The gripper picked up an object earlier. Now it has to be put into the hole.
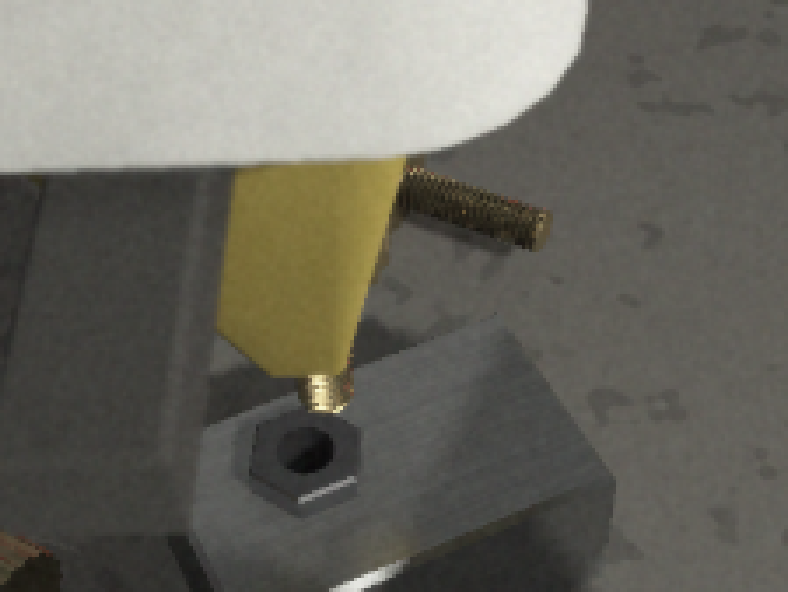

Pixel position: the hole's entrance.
(305, 450)

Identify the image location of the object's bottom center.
(325, 392)

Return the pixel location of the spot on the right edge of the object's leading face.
(354, 389)

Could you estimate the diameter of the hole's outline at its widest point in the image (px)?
59 px

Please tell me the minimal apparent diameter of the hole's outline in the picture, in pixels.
47 px

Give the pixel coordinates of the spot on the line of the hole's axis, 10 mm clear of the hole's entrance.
(298, 392)

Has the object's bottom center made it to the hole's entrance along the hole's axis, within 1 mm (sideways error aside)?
No

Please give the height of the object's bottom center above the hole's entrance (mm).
9.9 mm

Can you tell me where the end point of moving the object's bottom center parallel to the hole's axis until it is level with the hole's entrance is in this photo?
(331, 450)

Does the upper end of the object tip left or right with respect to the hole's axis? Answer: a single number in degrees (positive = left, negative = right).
0
